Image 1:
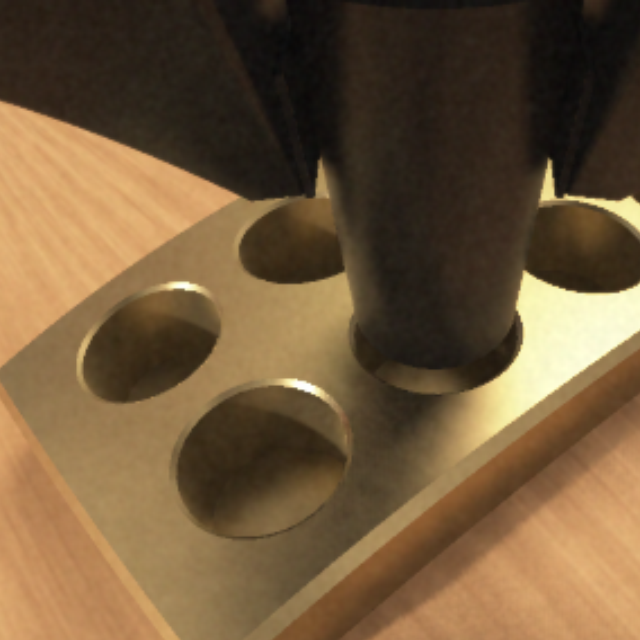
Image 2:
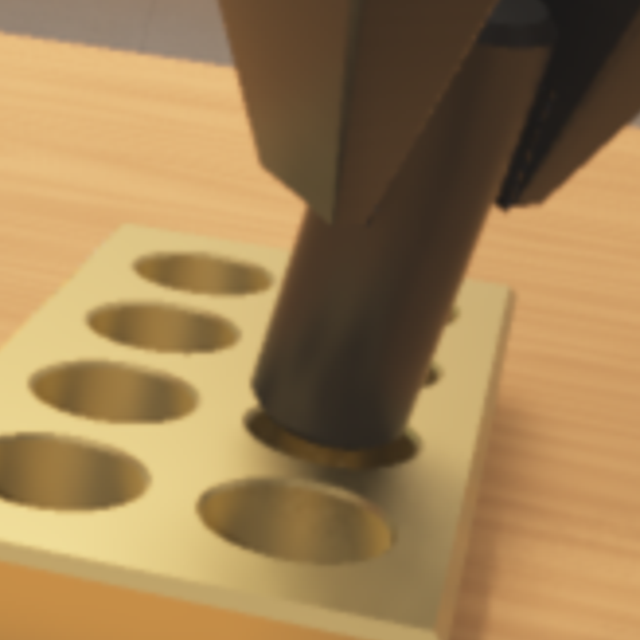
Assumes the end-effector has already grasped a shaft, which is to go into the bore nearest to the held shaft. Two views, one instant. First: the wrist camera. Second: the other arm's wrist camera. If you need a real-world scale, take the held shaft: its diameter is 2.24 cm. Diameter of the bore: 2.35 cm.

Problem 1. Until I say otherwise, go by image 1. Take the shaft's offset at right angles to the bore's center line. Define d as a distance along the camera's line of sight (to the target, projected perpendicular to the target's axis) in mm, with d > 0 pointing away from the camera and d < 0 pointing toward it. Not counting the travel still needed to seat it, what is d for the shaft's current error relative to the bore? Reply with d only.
2.0
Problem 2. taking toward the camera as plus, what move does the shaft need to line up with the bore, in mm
+2.0 mm
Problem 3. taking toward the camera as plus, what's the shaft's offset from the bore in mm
-2.0 mm
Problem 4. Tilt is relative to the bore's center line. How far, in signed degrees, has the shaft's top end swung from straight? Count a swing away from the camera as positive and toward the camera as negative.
-12.1°
